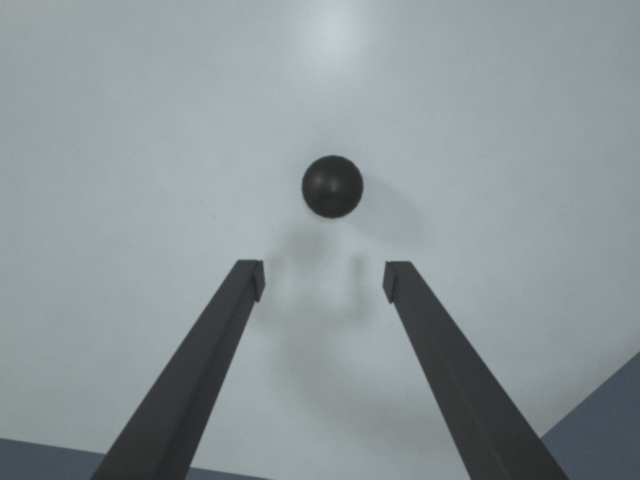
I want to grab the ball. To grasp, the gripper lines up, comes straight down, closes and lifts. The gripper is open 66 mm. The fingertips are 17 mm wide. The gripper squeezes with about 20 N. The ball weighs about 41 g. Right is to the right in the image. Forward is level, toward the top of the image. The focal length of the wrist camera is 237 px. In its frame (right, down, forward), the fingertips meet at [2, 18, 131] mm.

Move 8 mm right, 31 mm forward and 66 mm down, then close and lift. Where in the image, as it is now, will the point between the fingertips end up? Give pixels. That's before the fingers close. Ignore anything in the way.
[333, 192]

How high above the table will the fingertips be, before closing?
42 mm

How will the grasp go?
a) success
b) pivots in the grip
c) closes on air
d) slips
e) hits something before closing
d
